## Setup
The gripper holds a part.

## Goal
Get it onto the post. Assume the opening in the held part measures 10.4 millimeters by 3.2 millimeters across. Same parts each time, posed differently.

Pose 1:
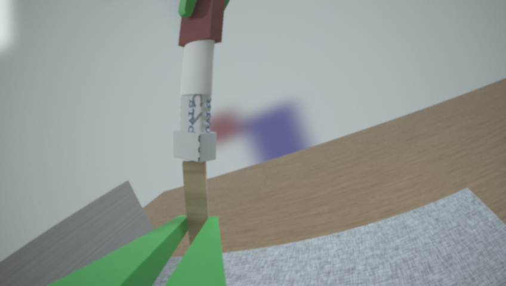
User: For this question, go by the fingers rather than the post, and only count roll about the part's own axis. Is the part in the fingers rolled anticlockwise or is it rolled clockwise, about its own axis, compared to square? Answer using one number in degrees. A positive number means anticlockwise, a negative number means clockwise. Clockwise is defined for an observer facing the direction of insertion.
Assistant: 13

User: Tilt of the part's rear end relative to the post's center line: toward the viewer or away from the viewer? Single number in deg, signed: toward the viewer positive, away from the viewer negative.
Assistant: 1
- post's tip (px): (194, 161)

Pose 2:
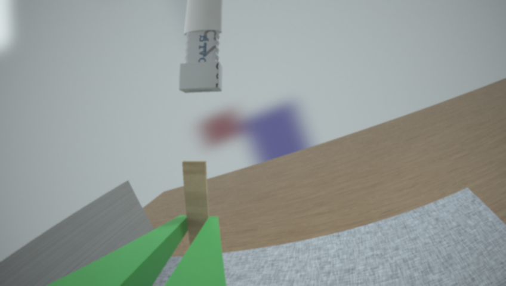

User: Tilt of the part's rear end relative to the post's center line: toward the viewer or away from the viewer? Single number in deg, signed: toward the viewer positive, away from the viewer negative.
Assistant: -2
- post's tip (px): (194, 161)

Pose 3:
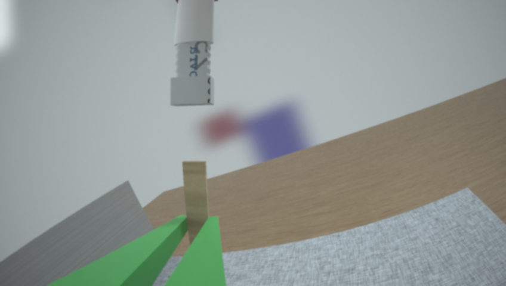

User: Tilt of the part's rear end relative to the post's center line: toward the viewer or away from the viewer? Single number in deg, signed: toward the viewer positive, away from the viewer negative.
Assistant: 0
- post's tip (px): (194, 161)

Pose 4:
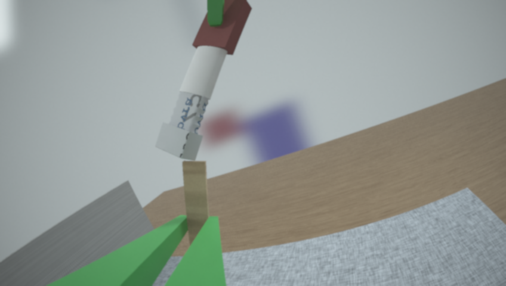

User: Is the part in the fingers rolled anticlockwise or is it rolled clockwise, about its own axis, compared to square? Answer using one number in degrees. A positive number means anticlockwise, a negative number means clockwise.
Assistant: -27

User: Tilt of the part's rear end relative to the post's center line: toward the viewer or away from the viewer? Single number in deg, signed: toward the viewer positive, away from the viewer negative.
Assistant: -2
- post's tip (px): (194, 161)

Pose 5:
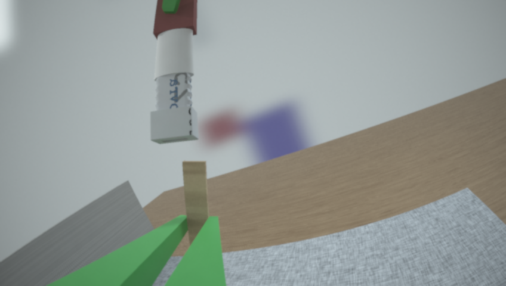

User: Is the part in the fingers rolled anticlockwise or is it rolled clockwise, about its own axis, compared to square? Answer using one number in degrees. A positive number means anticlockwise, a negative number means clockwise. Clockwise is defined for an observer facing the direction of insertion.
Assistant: 1

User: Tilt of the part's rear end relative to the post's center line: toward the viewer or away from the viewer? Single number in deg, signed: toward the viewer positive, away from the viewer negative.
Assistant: -15
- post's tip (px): (194, 161)
